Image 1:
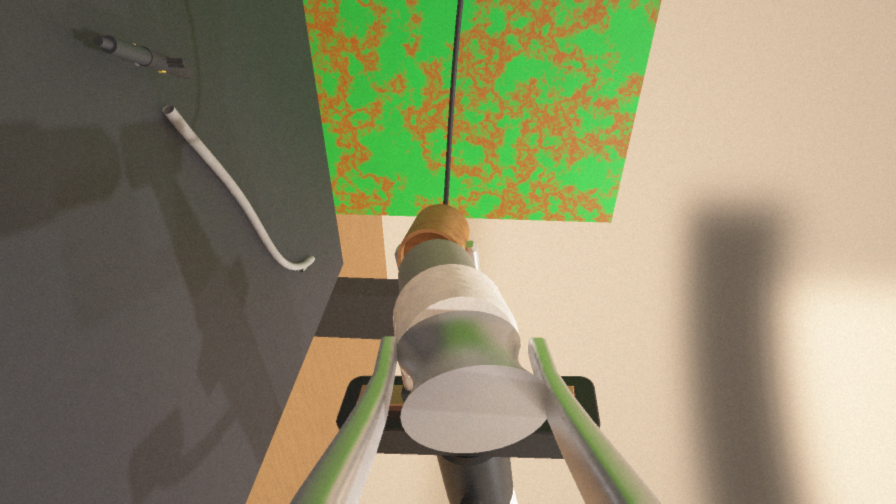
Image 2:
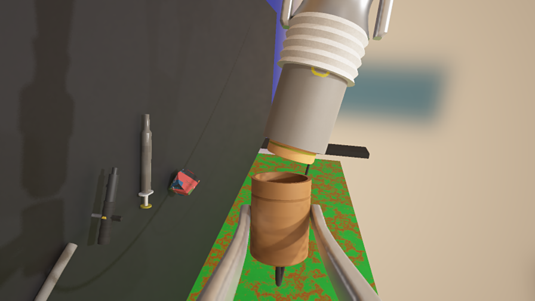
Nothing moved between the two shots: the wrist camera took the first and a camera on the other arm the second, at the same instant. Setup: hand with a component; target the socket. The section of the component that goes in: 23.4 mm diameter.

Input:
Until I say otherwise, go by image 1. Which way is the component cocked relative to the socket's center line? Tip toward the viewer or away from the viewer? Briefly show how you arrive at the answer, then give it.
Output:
Tip at [434, 269]
50 mm back along its center line: [453, 329]
If it were straight, that would be at [412, 332]
The difference has a component of 13.8 px toward the viewer
At about 2.71 px/mm, that's 13.8 / 2.71 = 5.1 mm
Its tail end leans asin(5.1 / 50) = 6° that way, so its tip points away from the viewer
Final answer: Away

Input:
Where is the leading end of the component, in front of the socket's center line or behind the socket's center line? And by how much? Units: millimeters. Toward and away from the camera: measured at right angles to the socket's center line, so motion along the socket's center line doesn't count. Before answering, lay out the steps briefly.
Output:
Image 1: tip at [434, 269], socket at [429, 260]
Image 2: tip at [289, 156], socket at [281, 177]
Let g be the gap along the axis, d the offset away from image 1's camera, and s the offset to the right in image 1
s ≈ 3.4 mm
In image 1 it looks 2.9 mm out along the axis: 0.41 g + 0.91 d - 0.02 s = 2.9
In image 2 it looks 10.0 mm out along the axis: 0.98 g - 0.18 d - 0.08 s = 10.0
Solving: g = 10.2 mm, d = -1.3 mm
Final answer: In front, 1.3 mm

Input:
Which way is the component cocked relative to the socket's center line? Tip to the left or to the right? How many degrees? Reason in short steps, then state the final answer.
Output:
Tip at [434, 269]
50 mm back along its center line: [453, 329]
If it were straight, that would be at [412, 332]
The difference has a component of 37.0 px to the right
At about 3.15 px/mm, that's 37.0 / 3.15 = 11.7 mm
Its tail end leans asin(11.7 / 50) = 14° that way, so its tip points to the left
Final answer: Left, 14°
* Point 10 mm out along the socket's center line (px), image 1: [426, 269]
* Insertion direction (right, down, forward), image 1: [0.11, -0.37, 0.92]
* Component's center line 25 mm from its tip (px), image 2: [305, 106]
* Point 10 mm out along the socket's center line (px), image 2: [282, 156]
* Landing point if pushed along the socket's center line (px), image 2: [288, 177]
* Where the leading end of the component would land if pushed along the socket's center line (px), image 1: [438, 260]
